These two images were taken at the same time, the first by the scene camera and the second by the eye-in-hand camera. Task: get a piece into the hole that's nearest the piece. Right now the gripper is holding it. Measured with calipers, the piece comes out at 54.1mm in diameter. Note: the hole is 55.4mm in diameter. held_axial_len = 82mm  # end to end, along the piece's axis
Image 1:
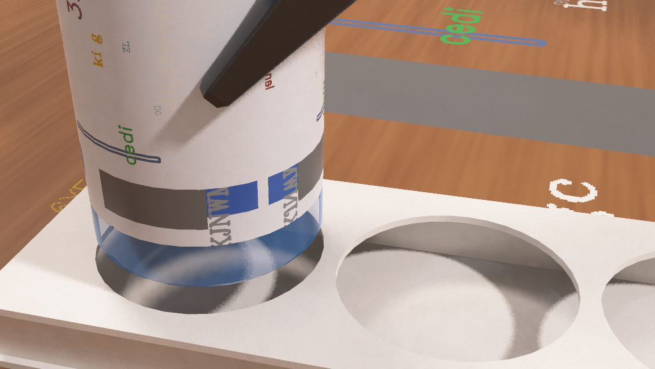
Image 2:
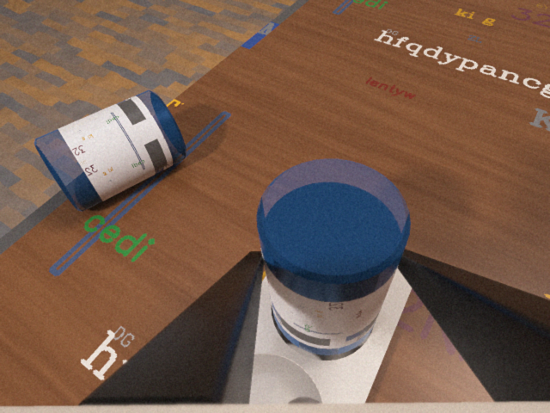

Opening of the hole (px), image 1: (211, 242)
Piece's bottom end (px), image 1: (210, 220)
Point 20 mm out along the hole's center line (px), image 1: (205, 171)
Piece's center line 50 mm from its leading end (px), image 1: (196, 24)
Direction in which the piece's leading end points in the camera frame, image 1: [-0.01, 0.85, 0.53]
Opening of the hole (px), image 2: (322, 306)
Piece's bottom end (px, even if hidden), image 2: (324, 302)
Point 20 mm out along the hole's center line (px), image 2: (325, 291)
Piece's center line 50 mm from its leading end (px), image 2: (328, 255)
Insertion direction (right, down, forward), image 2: [0.03, 0.59, 0.80]
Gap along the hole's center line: 6.1 mm
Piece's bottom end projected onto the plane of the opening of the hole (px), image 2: (323, 307)
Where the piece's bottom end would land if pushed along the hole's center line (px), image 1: (212, 241)
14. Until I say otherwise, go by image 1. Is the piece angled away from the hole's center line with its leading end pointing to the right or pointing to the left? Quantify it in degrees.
Left, 0.2 degrees
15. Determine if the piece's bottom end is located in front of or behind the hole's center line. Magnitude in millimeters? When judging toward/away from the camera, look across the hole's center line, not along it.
Behind, 0.2 mm
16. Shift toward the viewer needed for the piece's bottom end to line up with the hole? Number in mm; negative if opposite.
0.2
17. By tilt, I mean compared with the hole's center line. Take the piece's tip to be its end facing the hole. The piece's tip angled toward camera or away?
away
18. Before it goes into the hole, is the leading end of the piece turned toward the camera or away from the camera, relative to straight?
away
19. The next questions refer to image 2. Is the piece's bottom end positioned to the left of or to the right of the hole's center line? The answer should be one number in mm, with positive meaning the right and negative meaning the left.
0.2
